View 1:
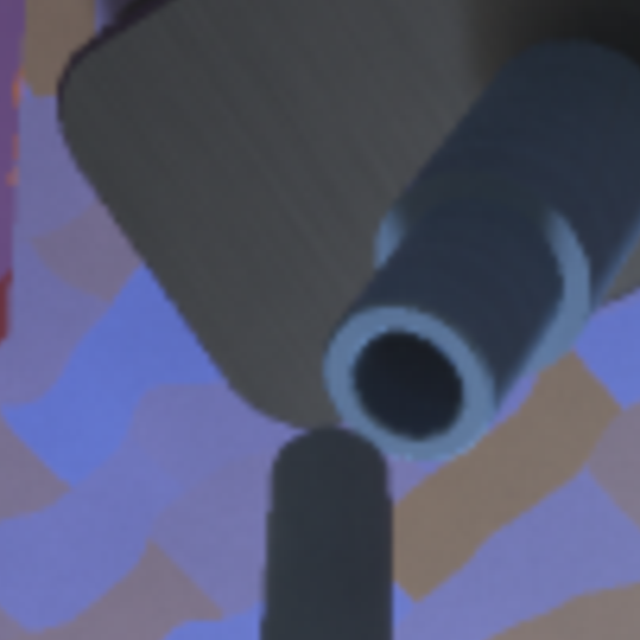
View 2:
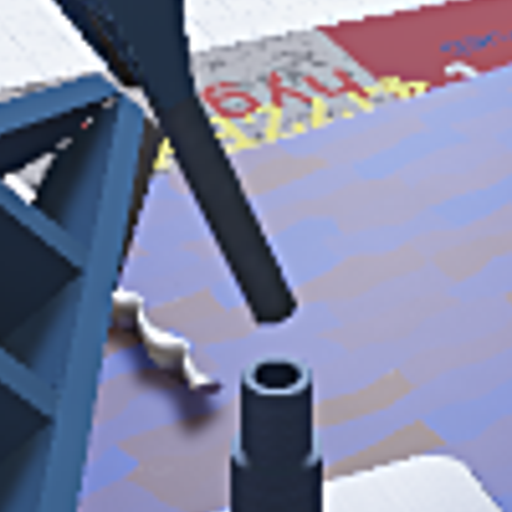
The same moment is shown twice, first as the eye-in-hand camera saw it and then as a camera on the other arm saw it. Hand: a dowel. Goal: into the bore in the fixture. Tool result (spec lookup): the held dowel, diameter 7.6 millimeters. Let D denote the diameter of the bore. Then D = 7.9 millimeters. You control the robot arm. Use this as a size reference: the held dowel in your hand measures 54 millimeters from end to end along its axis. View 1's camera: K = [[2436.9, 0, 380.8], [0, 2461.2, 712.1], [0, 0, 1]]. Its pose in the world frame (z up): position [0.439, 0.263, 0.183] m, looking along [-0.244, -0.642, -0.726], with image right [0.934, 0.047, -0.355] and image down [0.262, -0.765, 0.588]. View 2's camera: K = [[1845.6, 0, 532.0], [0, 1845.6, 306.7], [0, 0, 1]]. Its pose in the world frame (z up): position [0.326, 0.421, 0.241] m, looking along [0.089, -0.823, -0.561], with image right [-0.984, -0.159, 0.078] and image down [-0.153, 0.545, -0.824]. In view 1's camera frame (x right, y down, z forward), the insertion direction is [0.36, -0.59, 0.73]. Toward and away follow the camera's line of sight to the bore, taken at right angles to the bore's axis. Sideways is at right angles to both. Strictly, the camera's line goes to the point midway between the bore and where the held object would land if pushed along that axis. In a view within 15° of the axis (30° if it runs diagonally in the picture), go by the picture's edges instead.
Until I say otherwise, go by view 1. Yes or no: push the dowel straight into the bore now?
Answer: No. Tilt the dowel's tail end 16 deg left and 14 deg away from the camera, pivoting on its tip. Move the dowel 0.8 mm away from the camera. Then guide it straight in.
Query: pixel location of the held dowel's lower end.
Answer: (330, 480)
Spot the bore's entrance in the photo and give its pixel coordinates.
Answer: (406, 385)
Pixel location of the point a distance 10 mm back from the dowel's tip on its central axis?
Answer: (328, 564)
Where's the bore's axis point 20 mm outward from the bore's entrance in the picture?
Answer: (292, 547)
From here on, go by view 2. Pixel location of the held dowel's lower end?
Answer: (275, 311)
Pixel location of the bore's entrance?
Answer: (277, 374)
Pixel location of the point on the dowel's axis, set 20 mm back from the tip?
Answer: (229, 215)
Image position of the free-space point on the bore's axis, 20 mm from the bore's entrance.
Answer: (277, 277)
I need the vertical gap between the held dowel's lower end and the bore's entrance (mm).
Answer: 13.7
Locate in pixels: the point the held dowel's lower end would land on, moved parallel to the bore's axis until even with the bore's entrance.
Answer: (275, 377)
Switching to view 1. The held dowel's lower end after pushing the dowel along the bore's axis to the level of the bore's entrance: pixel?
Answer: (406, 373)
